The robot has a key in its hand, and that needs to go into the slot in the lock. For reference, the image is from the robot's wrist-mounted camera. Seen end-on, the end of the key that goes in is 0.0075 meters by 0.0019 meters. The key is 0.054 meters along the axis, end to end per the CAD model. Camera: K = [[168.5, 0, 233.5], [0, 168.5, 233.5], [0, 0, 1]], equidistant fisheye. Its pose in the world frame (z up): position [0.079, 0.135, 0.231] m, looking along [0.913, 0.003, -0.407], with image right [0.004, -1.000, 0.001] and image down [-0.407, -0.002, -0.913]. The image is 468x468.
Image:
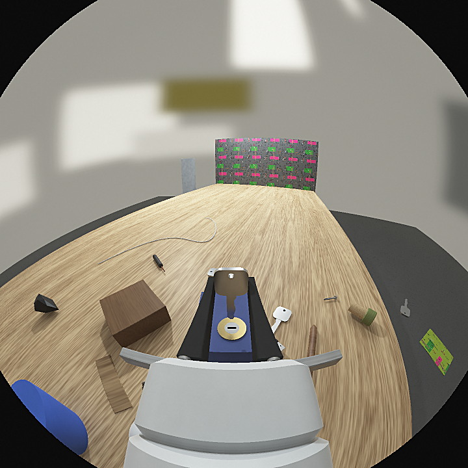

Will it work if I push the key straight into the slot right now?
Yes. It's lined up and straight, so guide it straight in.
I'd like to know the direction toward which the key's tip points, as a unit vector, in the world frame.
[0.00, 0.00, -1.00]
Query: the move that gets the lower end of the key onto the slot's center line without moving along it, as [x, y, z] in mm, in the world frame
[0.1, 0.0, 0.0]
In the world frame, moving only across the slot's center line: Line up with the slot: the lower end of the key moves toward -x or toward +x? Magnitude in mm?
0 mm
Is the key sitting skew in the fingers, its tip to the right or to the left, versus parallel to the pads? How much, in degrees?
0°
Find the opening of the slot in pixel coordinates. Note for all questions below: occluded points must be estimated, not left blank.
(231, 327)
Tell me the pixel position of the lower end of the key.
(231, 318)
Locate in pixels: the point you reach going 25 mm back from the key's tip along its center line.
(231, 298)
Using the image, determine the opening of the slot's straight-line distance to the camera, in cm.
16.4 cm
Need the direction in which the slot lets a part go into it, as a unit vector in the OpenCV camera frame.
[0.00, 0.91, 0.41]
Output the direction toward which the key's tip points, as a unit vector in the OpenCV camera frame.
[0.00, 0.91, 0.40]
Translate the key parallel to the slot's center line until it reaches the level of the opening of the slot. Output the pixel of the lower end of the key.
(231, 327)
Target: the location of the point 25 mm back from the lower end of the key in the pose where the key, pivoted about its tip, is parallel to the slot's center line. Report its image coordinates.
(231, 298)
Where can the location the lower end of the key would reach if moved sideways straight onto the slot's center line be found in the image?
(231, 318)
